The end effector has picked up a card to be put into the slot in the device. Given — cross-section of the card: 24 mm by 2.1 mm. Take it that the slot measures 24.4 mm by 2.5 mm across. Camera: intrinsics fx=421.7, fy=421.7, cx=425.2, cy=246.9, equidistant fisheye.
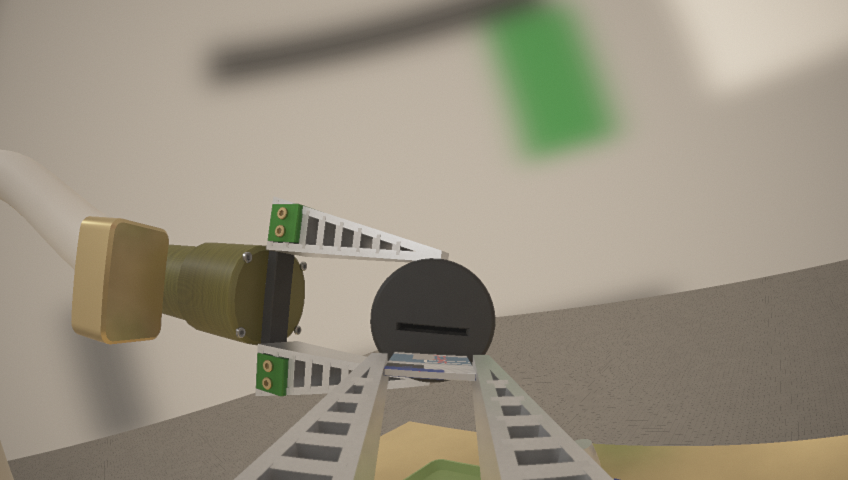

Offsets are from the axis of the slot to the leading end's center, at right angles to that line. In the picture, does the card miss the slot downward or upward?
It misses downward in the picture.
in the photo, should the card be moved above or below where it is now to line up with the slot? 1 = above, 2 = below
1
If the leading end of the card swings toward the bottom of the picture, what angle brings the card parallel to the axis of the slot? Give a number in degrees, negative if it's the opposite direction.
0
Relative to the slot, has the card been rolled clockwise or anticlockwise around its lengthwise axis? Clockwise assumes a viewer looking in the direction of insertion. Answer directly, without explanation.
Anticlockwise
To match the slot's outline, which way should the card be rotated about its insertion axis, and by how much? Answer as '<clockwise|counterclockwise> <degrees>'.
clockwise 2
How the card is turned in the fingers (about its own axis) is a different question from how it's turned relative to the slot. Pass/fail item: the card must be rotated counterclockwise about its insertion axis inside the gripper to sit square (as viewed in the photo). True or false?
True
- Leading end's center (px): (430, 357)
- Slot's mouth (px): (432, 329)
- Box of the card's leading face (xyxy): [394, 351, 466, 362]
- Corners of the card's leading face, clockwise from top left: (394, 351), (466, 356), (466, 362), (394, 358)
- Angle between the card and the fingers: 22°
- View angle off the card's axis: 8°
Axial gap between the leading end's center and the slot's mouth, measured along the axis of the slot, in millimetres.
Unclear from nearly end-on: probably 0 to 5 mm. A side view would settle it.
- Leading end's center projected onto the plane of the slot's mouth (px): (430, 356)
